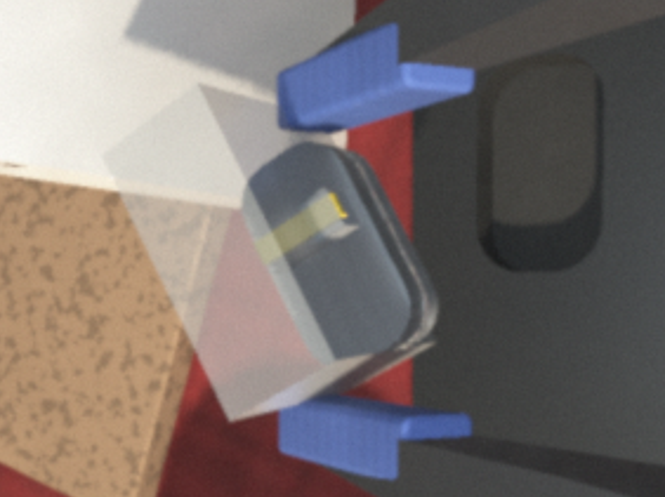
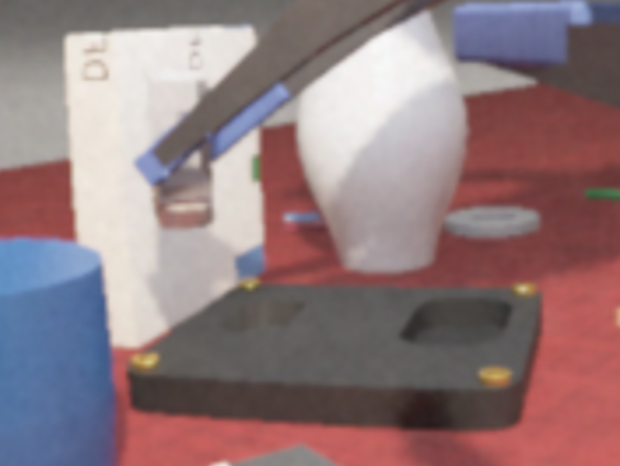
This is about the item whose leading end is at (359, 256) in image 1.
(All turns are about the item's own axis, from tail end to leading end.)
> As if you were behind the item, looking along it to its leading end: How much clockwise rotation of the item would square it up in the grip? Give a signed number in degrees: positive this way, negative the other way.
+28

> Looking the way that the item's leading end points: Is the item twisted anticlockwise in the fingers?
Yes
